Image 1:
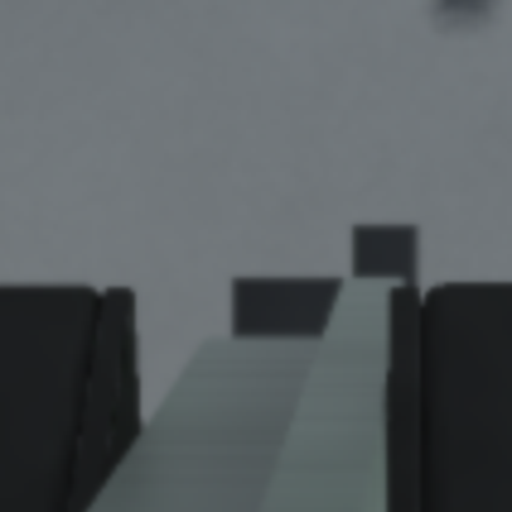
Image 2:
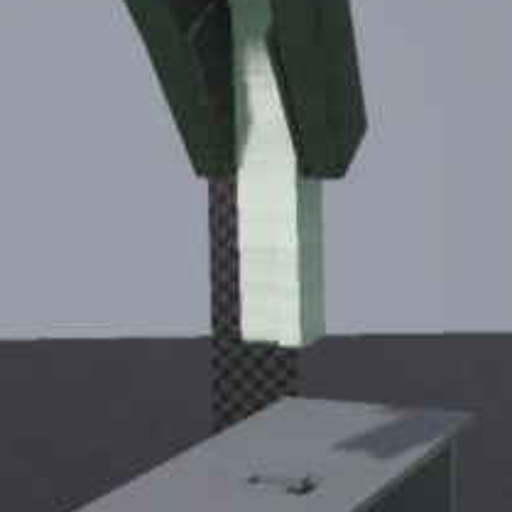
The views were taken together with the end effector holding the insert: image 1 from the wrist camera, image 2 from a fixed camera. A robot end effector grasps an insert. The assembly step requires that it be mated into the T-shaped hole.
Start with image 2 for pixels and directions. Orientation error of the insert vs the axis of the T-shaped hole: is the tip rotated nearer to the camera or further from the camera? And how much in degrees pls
0°
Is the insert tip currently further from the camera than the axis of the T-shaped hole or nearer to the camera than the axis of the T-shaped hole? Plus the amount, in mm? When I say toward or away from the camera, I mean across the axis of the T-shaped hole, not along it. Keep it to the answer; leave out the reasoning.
0 mm
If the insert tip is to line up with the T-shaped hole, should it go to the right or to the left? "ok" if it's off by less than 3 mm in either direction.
ok
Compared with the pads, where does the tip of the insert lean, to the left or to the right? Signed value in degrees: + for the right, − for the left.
1
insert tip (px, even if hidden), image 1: (304, 378)
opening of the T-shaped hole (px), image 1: (324, 319)
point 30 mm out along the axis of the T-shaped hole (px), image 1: (301, 393)
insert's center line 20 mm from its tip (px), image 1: (281, 441)
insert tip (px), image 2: (280, 342)
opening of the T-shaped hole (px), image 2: (284, 481)
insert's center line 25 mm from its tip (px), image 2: (275, 182)
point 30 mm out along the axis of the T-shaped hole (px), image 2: (280, 292)
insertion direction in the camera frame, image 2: [0.03, 0.99, 0.10]
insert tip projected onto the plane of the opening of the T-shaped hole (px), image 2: (282, 482)
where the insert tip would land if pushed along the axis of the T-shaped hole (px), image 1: (321, 325)
